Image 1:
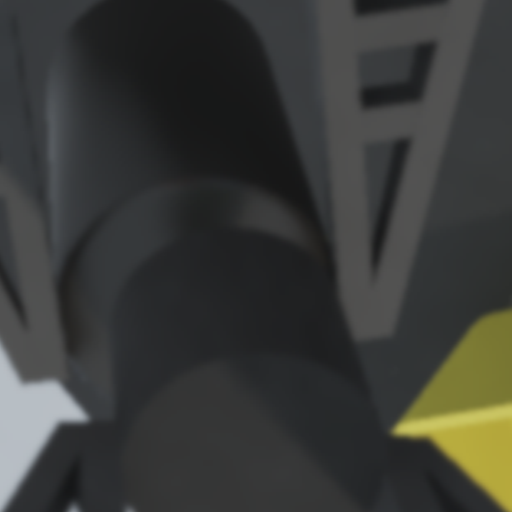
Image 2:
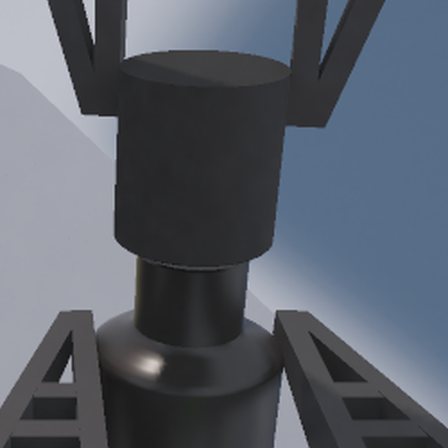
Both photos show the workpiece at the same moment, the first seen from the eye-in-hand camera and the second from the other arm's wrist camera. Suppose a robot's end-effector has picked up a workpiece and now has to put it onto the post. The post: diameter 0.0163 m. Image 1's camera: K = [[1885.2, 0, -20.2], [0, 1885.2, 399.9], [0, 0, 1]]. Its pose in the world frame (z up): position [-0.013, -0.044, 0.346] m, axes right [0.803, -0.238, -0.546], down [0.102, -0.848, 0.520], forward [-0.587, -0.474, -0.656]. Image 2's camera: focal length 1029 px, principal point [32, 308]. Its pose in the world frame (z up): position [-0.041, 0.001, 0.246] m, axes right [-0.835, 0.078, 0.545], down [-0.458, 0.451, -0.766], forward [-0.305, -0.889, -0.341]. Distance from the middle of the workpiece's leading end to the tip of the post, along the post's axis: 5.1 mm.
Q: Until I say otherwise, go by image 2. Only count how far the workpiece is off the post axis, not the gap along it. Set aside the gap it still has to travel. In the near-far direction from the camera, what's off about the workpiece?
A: It's too near the camera.

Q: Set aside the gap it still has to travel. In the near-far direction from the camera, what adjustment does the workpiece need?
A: Move it farther from the camera.

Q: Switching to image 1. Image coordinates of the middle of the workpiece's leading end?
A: [225, 331]

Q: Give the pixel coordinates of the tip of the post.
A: [211, 384]

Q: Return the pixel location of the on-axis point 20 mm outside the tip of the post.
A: [232, 500]

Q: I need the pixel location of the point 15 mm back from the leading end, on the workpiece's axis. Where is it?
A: [243, 417]

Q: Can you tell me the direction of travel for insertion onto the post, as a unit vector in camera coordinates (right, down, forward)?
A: [0.02, -0.51, 0.86]

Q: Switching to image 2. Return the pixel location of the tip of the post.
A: [193, 248]

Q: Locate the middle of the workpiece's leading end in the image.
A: [192, 237]

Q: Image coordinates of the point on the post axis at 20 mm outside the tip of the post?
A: [203, 113]

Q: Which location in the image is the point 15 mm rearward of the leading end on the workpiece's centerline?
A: [200, 128]

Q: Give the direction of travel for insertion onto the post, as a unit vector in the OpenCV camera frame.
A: [0.00, 0.90, 0.43]

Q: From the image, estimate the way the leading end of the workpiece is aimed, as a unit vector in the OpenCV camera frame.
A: [0.00, 0.90, 0.43]

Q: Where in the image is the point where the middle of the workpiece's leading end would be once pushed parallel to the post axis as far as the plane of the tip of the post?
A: [189, 271]

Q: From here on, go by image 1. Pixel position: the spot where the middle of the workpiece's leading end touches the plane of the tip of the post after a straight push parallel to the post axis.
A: [220, 305]

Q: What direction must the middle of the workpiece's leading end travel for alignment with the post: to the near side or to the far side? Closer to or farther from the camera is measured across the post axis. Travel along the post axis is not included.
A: Far side

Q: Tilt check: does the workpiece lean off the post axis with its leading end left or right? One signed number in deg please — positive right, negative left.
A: -0.1
